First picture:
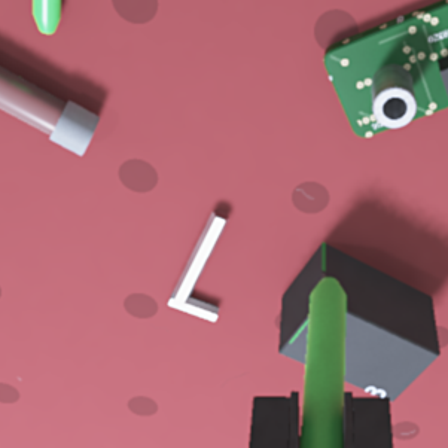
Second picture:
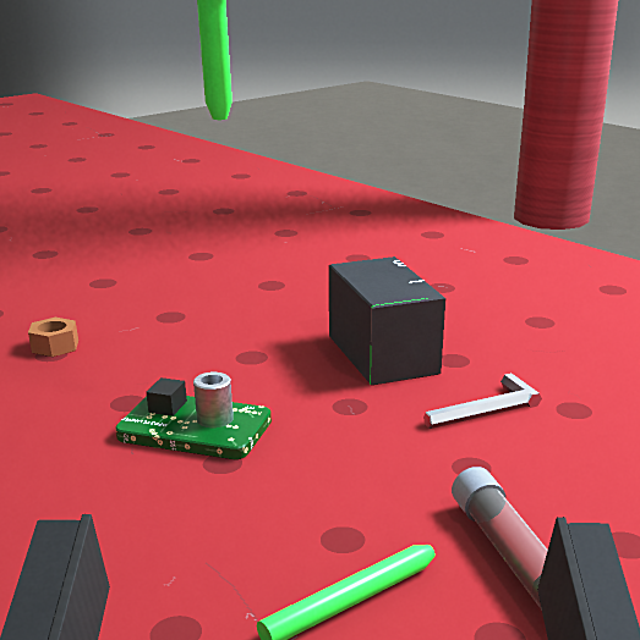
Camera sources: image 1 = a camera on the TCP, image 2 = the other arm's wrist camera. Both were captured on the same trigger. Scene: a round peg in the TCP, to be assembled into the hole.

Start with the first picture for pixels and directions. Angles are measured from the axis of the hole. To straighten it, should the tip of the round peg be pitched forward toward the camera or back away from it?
The tip should be pitched forward toward the camera.
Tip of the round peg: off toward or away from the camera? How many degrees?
Away, 2.2°
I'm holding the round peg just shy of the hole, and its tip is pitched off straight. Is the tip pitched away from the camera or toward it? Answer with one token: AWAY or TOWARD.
AWAY
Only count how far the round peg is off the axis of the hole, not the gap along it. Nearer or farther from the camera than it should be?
nearer
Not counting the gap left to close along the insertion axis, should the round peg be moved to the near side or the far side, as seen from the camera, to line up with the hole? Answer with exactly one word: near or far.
far
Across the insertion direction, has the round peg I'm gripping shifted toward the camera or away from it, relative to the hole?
It has shifted toward the camera.
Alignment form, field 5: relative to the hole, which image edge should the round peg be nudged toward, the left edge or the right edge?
Right edge
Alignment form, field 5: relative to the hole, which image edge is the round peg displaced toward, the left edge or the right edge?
Left edge
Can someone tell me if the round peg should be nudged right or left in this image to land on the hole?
It should be nudged right.
